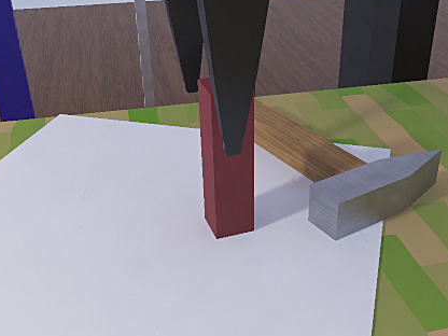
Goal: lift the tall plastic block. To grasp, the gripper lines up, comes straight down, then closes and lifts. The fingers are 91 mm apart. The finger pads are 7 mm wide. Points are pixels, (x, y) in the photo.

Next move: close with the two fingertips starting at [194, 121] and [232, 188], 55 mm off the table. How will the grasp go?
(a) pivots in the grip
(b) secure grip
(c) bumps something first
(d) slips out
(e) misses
b
